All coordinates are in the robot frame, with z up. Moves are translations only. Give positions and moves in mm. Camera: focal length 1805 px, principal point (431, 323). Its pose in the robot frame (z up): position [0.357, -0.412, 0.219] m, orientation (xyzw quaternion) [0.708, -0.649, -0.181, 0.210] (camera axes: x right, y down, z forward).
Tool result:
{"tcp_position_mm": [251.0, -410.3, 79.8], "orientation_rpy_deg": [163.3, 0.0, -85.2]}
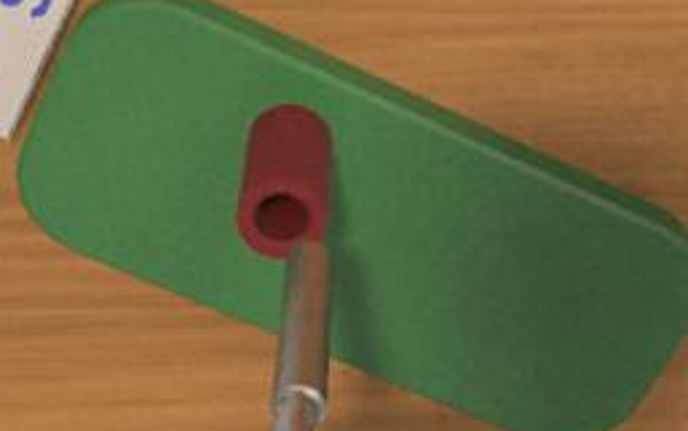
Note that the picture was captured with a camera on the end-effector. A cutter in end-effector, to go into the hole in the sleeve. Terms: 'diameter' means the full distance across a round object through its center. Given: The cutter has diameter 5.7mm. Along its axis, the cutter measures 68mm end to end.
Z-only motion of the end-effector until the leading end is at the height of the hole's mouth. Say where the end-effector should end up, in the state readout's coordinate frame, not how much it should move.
[251.0, -410.3, 71.1]
